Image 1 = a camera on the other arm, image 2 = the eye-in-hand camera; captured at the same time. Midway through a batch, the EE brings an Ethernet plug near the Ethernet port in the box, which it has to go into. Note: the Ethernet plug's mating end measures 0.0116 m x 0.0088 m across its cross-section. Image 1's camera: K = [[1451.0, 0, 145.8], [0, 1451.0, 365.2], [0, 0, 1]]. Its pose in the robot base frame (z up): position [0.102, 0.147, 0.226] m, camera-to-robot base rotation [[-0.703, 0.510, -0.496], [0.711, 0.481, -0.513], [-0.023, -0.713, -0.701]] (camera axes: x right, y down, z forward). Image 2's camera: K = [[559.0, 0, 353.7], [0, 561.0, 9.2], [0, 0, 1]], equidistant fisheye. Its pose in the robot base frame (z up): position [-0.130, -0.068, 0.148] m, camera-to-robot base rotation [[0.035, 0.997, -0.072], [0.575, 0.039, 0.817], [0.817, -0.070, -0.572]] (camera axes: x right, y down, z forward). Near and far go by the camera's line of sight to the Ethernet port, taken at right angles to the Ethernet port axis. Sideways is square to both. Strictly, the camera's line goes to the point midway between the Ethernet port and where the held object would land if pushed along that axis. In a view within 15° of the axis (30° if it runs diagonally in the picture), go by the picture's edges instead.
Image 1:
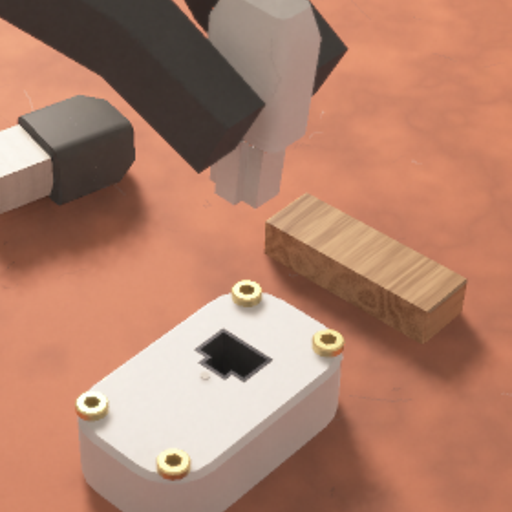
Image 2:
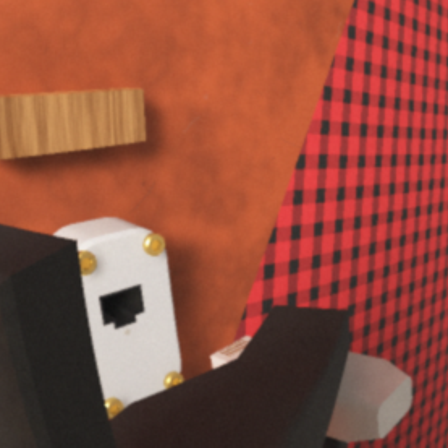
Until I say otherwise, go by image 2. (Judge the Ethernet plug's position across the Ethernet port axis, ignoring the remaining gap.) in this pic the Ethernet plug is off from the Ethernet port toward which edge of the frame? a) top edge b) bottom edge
a
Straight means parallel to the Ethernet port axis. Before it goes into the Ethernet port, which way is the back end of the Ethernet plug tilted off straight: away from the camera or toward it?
The back end is tilted 1.7° away from the camera.
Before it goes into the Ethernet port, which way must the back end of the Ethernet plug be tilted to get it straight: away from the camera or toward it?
The back end must be tilted 1.7° toward the camera.
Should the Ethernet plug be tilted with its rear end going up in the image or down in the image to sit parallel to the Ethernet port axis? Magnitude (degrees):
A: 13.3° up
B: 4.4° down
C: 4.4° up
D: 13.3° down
B
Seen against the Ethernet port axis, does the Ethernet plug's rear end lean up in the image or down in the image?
Up
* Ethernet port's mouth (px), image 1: (233, 354)
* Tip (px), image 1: (243, 187)
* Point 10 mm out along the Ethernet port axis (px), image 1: (234, 319)
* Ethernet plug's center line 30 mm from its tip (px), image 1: (261, 51)
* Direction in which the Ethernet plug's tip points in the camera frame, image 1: [-0.05, 0.69, 0.72]
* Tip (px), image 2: (230, 357)
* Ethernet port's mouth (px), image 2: (122, 304)
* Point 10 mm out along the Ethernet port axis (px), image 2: (142, 316)
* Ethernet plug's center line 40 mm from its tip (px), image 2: (391, 406)
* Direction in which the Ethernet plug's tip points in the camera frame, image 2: [-0.86, 0.10, 0.51]
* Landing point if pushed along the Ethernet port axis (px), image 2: (124, 301)
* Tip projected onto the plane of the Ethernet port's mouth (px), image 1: (238, 354)
